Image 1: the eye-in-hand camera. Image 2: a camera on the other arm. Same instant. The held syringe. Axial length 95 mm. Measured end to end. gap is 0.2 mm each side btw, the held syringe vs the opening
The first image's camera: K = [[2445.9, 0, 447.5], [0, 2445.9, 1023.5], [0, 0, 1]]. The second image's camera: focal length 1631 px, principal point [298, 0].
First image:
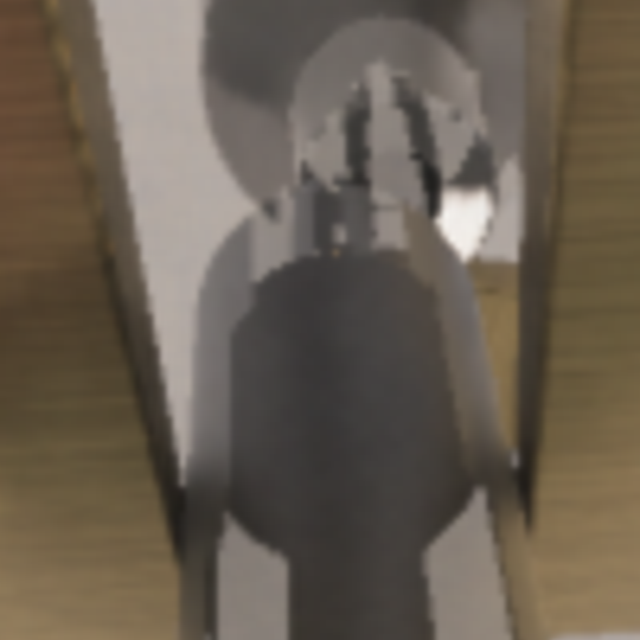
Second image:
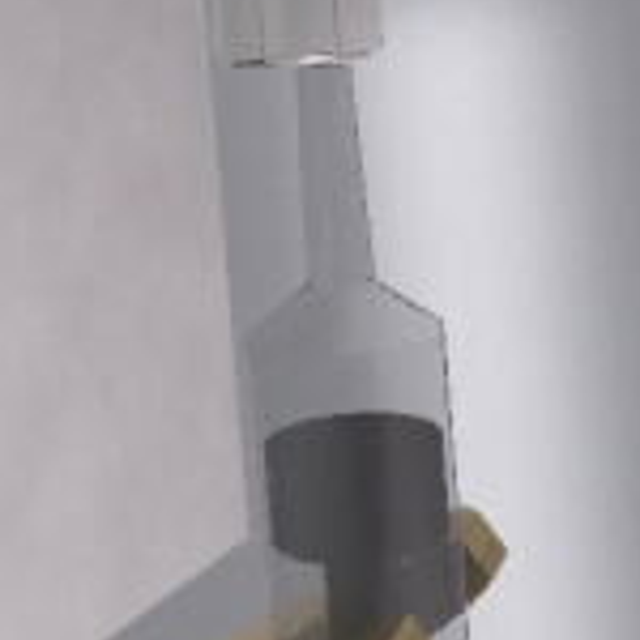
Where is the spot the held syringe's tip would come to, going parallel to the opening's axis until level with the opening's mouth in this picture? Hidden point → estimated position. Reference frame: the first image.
[328, 205]

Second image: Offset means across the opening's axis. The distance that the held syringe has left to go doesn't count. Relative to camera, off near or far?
Far

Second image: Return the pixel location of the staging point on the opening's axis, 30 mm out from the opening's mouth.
[341, 551]

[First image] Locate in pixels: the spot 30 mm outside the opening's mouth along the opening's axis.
[433, 431]

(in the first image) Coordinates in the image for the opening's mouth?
[397, 197]

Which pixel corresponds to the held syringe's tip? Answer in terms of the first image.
[328, 209]

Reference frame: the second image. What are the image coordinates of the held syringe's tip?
[322, 65]

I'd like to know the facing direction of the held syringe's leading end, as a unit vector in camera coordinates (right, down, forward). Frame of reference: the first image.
[-0.06, -0.58, 0.81]

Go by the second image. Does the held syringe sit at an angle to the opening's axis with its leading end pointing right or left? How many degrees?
0 deg

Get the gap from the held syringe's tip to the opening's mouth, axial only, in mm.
0.7 mm

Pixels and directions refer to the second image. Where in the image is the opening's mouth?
[301, 59]

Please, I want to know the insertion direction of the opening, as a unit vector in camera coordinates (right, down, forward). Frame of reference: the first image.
[-0.06, -0.58, 0.81]

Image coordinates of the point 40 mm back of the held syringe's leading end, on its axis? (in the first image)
[355, 557]

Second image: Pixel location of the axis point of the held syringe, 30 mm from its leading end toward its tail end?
[361, 542]

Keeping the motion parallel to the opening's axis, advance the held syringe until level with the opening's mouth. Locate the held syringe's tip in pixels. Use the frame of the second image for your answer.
[321, 54]
